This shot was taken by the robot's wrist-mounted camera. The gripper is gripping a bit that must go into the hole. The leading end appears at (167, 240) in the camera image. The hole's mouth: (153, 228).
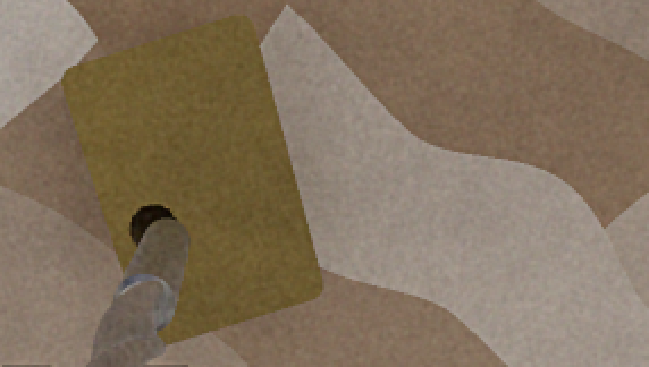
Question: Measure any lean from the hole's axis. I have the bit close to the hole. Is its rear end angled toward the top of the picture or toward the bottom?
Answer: Bottom

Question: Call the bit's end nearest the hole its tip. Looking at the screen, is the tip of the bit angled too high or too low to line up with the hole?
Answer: Too high

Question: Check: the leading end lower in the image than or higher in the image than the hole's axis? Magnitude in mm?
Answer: Lower, 0.3 mm

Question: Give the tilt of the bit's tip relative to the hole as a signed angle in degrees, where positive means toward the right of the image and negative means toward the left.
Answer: +10°

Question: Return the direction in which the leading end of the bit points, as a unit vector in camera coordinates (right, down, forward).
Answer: [0.12, -0.23, 0.96]

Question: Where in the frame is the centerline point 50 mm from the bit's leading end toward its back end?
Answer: (145, 299)

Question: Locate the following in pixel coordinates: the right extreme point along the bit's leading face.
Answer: (185, 241)

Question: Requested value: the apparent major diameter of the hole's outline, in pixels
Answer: 47 px

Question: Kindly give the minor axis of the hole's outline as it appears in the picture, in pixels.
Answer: 46 px

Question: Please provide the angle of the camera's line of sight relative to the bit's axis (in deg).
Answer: 15°

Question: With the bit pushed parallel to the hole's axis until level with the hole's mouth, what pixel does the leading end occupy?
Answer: (162, 229)

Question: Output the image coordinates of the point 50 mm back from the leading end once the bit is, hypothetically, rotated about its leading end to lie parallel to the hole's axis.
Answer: (188, 289)

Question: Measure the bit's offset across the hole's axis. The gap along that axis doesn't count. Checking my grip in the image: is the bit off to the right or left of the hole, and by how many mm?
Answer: Right, 2.4 mm

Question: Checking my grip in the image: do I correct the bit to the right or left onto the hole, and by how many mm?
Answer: Left, 2.4 mm
